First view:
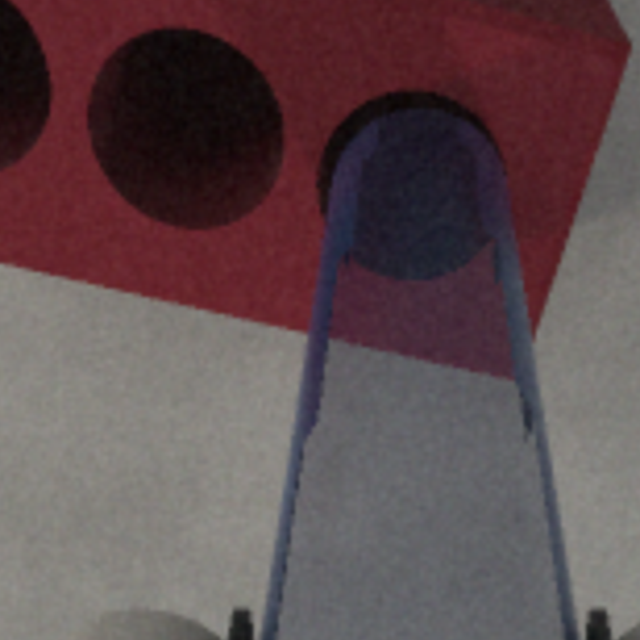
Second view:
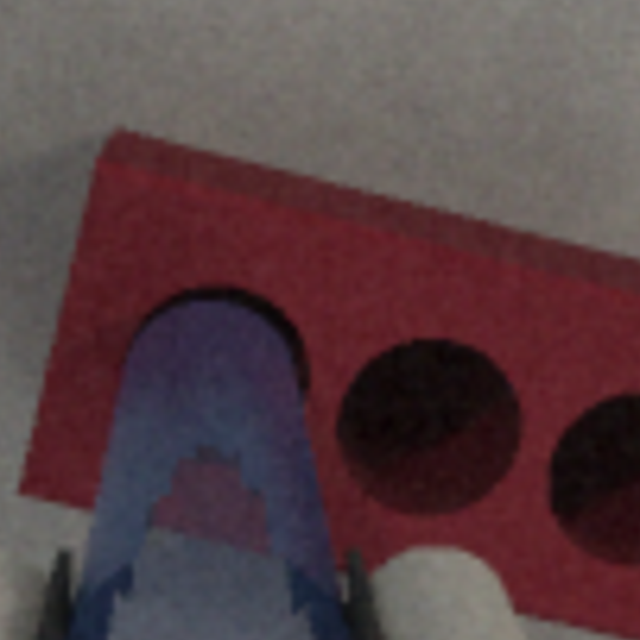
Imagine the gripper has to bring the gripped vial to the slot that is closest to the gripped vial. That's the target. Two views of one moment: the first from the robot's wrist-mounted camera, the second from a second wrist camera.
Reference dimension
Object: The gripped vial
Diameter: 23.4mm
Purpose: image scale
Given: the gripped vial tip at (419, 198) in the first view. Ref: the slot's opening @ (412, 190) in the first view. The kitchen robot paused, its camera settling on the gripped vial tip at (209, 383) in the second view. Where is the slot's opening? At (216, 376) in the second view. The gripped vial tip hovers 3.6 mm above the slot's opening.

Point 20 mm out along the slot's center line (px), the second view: (216, 409)
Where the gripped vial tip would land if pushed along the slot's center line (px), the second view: (209, 378)
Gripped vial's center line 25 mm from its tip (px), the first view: (419, 276)
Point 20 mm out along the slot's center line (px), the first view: (411, 249)
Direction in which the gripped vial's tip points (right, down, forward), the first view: [0.00, -0.62, 0.78]
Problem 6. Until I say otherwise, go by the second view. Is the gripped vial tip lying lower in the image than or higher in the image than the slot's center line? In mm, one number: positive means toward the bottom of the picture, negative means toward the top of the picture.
0.2
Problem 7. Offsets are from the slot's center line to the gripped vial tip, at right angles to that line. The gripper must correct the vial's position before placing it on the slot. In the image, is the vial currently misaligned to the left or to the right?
To the left
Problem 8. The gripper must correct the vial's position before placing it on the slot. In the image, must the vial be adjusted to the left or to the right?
To the right
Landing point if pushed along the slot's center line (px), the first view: (419, 188)
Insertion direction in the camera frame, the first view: [0.00, -0.62, 0.78]
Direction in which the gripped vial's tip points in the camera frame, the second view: [0.00, -0.26, 0.97]
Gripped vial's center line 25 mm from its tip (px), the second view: (209, 427)
